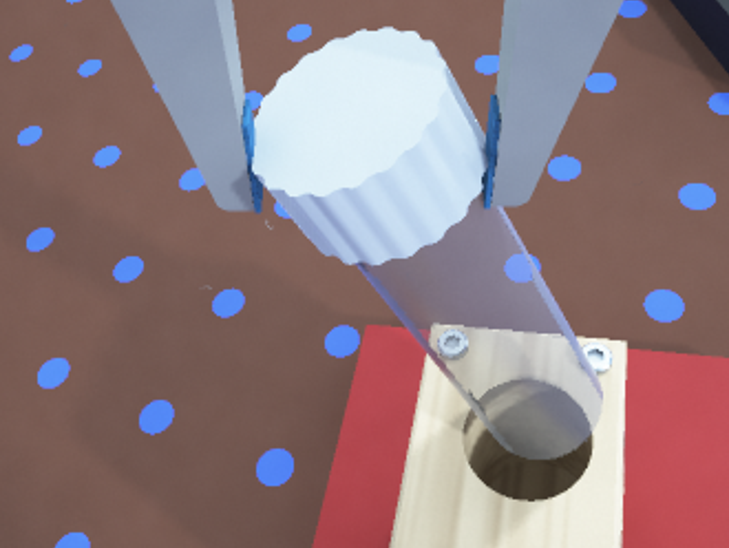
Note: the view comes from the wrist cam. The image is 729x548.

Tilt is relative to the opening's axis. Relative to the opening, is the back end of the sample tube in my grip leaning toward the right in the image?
No
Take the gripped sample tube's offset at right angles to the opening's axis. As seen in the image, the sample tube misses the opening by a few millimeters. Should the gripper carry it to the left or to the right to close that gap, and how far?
To the left, 3.9 mm
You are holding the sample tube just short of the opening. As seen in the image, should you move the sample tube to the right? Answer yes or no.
No
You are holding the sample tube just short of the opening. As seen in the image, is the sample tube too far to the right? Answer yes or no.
Yes
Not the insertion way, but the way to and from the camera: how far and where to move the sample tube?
4.0 mm closer to the camera
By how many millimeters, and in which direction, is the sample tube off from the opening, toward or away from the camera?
4.0 mm away from the camera
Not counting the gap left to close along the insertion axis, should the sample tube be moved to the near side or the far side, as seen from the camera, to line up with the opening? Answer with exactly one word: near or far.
near
